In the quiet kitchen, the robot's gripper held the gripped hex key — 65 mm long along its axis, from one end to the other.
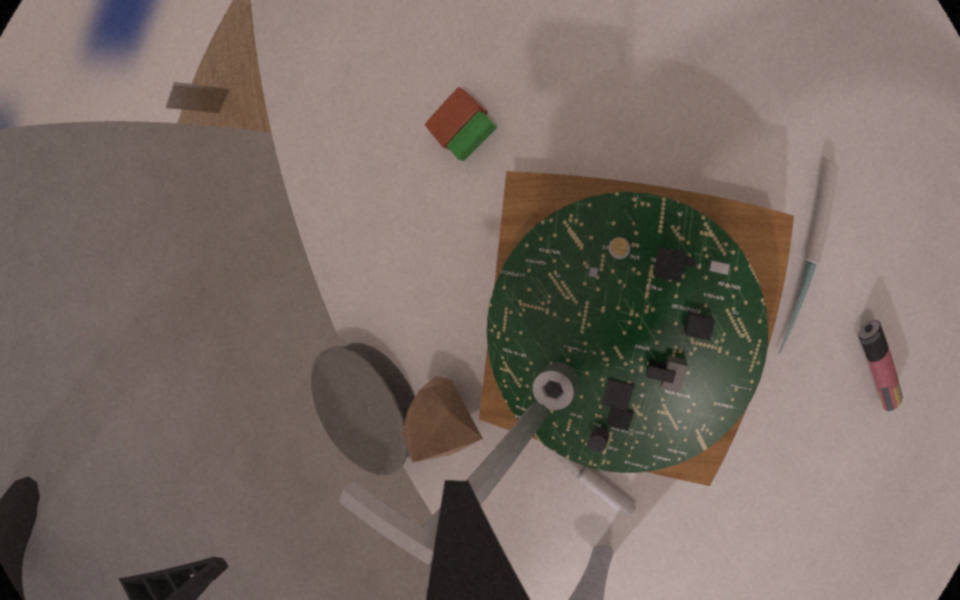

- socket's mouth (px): [552, 390]
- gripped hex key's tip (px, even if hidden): [538, 410]
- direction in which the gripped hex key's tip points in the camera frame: [0.49, -0.21, 0.85]
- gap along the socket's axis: 16 mm
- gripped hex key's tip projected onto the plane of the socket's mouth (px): [552, 390]

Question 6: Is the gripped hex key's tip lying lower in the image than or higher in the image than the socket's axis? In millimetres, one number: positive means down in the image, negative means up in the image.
0

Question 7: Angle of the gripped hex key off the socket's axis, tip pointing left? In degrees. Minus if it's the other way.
-1

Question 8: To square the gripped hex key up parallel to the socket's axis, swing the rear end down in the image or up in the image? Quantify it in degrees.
up, 2 degrees

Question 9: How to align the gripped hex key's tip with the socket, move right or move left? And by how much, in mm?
0 mm
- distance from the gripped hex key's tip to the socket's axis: 0 mm
